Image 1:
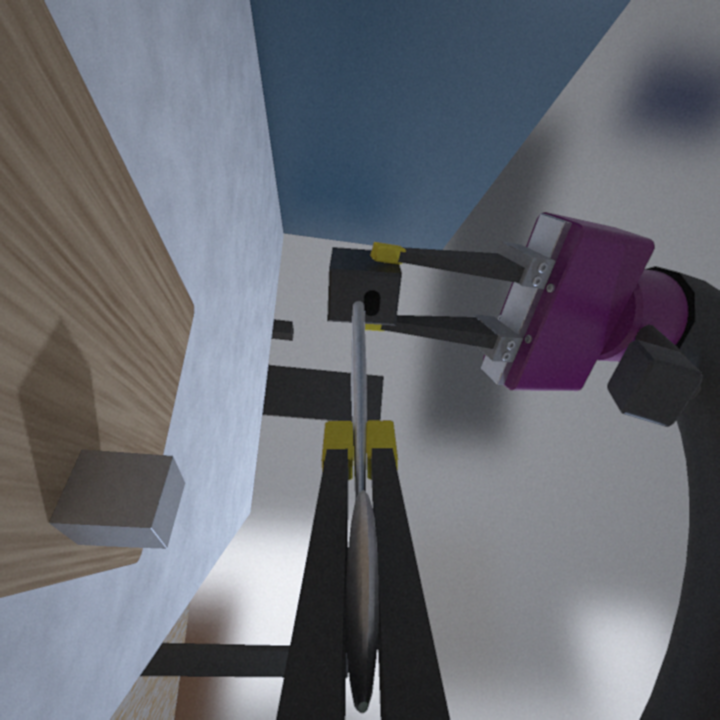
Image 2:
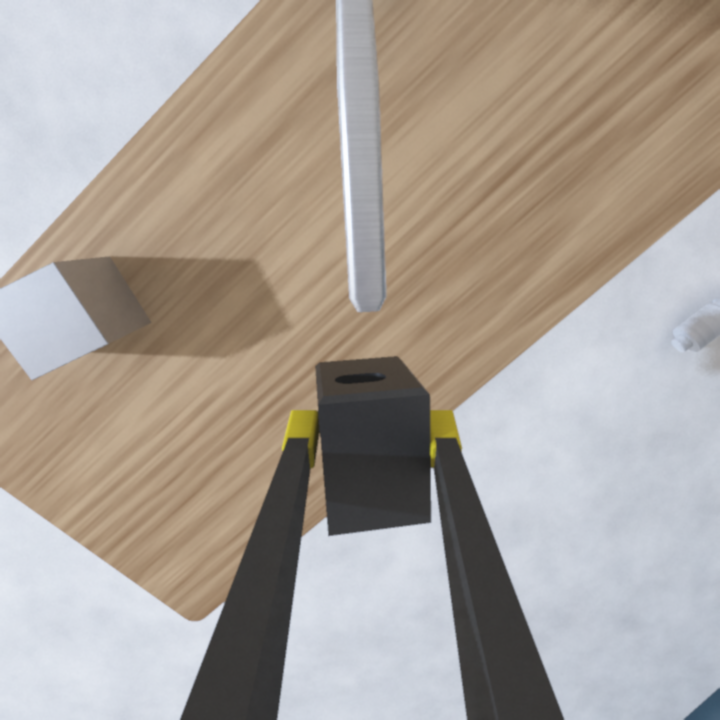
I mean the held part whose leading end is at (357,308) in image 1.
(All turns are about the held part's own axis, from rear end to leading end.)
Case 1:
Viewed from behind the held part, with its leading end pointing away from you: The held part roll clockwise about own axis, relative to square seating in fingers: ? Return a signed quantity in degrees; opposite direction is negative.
6
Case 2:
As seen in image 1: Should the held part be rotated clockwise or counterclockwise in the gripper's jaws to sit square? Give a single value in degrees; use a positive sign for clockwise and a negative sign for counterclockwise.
-6
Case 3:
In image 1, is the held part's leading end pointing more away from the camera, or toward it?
away
